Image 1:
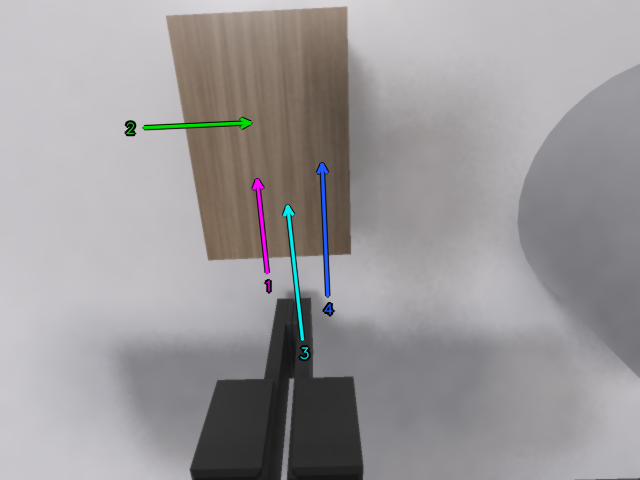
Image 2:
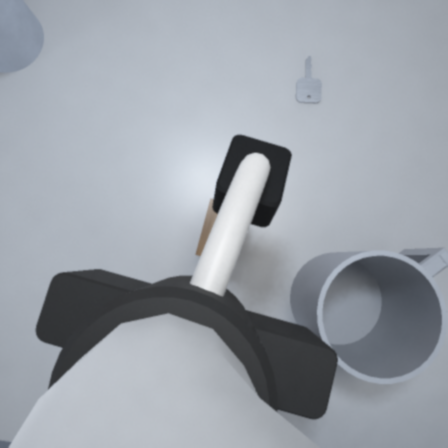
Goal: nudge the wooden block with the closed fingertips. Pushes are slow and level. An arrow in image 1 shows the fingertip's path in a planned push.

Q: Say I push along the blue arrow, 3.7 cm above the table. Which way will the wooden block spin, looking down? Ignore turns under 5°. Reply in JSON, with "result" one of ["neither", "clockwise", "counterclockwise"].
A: {"result": "counterclockwise"}
